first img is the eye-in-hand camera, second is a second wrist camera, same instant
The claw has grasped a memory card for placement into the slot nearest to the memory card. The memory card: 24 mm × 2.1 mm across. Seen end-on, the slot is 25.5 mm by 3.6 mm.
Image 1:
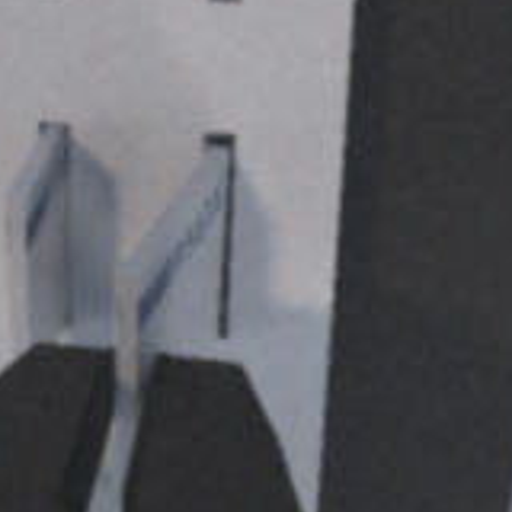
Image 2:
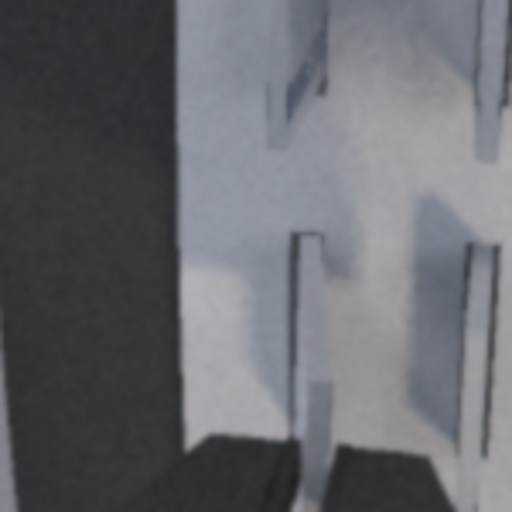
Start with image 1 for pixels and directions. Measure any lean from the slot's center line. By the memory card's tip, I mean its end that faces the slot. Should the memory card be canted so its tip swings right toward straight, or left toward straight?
Left
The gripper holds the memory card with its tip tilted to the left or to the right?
The tip is tilted to the right.
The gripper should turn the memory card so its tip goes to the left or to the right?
So the tip goes to the left.
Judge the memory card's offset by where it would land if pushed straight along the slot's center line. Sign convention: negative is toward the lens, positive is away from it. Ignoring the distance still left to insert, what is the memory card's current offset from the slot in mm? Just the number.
1
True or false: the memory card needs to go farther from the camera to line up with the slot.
False
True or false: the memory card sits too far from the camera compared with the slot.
True
